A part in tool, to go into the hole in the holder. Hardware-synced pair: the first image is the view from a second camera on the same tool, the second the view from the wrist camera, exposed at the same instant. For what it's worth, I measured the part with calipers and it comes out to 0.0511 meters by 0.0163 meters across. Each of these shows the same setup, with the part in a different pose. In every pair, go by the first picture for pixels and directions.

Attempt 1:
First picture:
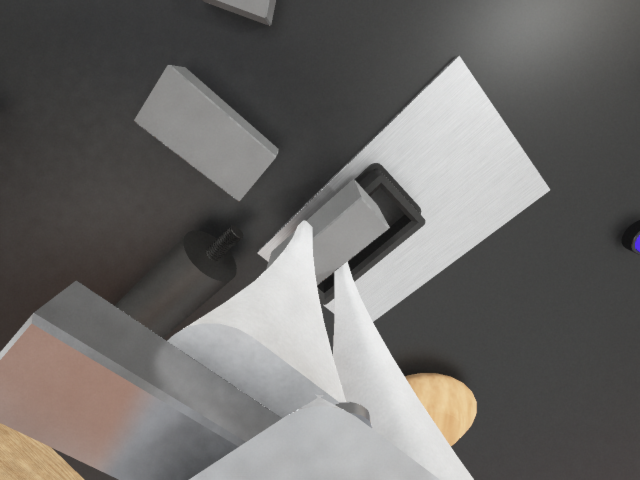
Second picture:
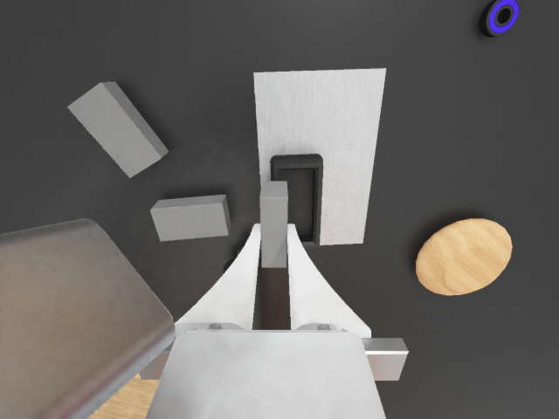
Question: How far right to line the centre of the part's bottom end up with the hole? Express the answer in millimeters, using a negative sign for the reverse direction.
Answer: 11
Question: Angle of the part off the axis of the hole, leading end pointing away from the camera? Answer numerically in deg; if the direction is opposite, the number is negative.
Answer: 2
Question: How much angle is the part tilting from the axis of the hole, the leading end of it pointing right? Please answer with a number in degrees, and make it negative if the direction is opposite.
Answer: 1
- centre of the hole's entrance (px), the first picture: (350, 246)
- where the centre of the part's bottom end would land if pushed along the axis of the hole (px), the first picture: (322, 226)
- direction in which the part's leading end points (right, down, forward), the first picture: [0.00, -0.42, 0.91]

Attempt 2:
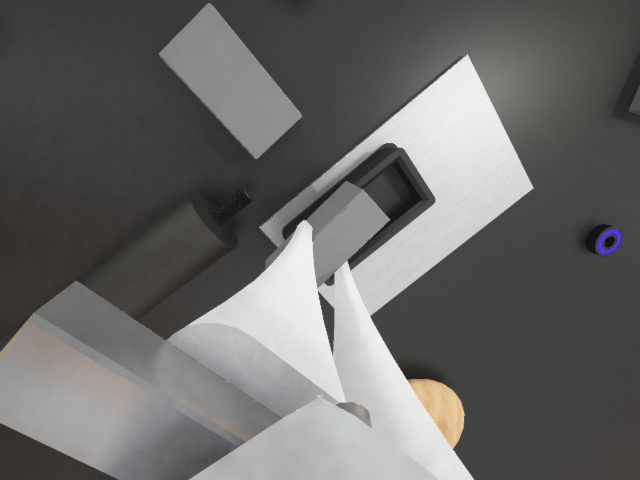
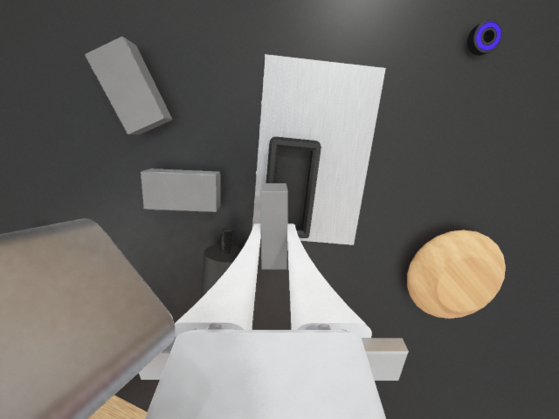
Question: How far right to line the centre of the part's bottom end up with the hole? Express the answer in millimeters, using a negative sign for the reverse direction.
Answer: 22
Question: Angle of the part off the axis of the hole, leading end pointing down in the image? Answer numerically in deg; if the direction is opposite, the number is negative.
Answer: 0
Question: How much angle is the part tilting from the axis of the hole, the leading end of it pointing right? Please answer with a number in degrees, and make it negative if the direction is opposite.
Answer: 0
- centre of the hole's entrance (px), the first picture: (363, 220)
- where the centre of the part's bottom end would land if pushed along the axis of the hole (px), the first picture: (316, 231)
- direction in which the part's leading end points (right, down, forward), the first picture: [-0.16, -0.30, 0.94]
